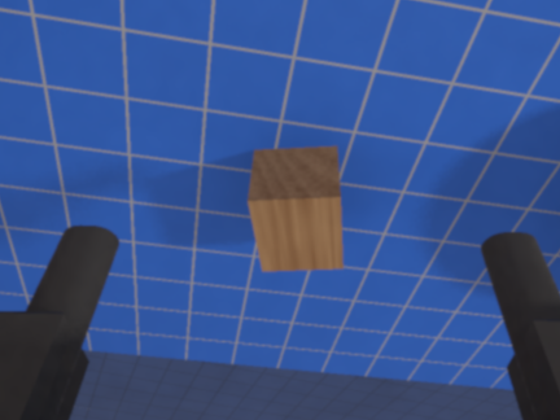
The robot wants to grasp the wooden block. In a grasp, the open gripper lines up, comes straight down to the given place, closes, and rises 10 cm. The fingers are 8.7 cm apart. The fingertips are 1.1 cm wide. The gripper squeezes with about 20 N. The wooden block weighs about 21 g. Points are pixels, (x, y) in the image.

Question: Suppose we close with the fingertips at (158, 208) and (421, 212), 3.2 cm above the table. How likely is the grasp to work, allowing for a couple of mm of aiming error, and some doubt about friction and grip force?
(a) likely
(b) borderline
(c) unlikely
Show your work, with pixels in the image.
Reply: Way in: clear.
Between the pads: nothing. They close 0.6 cm short of it.
Answer: c
